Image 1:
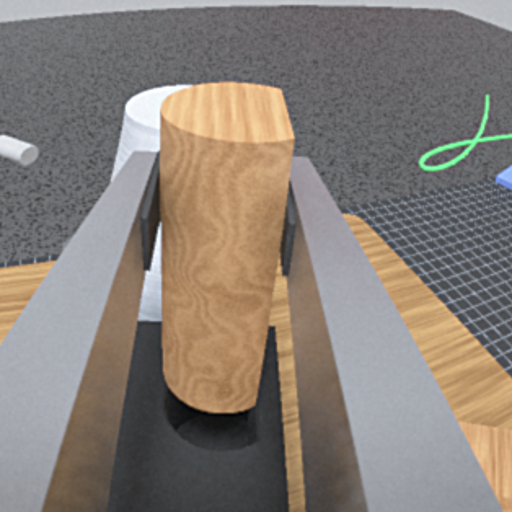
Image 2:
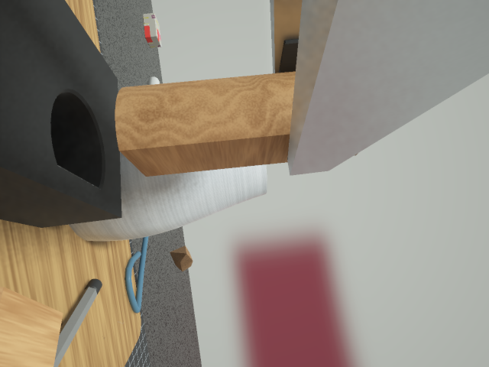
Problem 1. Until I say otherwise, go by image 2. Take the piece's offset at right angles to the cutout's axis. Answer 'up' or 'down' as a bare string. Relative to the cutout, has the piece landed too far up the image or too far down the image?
up
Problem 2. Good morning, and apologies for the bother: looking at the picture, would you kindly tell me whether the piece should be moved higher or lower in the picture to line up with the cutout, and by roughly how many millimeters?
Lower, by 0.8 mm
